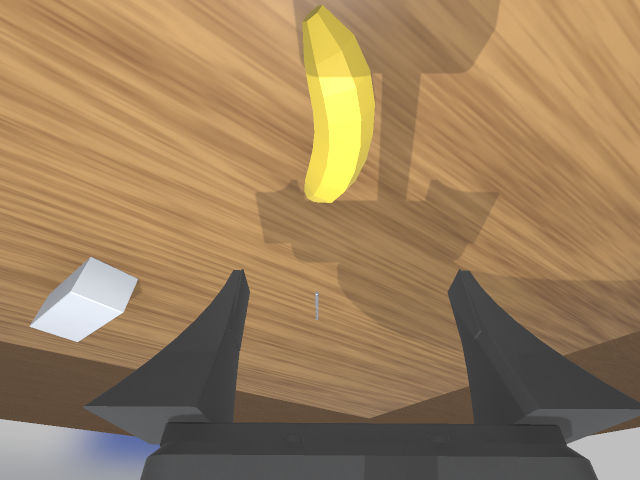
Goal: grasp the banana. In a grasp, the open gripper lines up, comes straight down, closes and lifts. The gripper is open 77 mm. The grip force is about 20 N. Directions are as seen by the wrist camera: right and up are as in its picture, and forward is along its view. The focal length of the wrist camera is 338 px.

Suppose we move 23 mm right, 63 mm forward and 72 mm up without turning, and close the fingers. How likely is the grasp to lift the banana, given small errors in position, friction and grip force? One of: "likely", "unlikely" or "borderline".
borderline

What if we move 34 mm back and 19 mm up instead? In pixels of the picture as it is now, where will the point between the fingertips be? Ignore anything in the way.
(360, 228)

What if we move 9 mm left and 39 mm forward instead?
(323, 271)

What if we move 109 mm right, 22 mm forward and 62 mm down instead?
(594, 417)

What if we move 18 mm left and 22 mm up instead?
(302, 222)

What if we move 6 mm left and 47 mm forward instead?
(329, 269)

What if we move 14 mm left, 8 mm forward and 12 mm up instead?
(312, 249)

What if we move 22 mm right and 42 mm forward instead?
(385, 270)

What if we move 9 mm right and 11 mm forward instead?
(368, 277)
